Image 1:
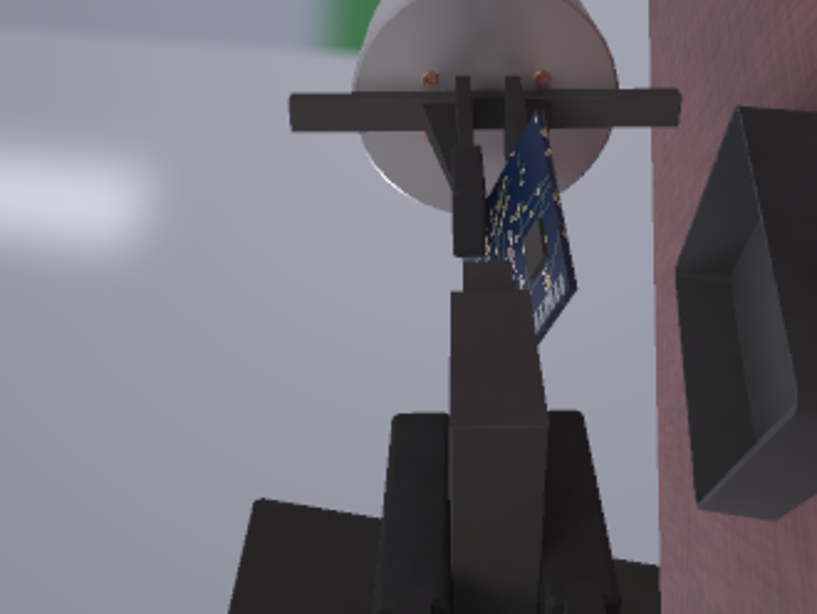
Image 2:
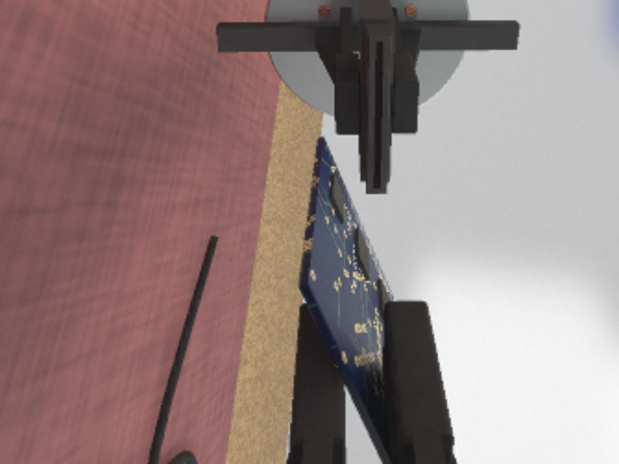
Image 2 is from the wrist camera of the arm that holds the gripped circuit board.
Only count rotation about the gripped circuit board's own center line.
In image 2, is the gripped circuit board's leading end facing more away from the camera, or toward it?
away

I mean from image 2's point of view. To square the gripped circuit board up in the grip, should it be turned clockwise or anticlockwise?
clockwise

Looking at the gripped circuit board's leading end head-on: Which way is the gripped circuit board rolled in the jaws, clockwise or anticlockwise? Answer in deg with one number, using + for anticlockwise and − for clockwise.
-21

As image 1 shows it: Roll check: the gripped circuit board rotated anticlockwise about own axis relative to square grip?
no

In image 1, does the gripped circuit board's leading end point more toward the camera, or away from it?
toward

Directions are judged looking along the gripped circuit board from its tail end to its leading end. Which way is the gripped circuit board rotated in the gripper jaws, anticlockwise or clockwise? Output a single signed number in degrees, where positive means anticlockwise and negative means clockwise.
21
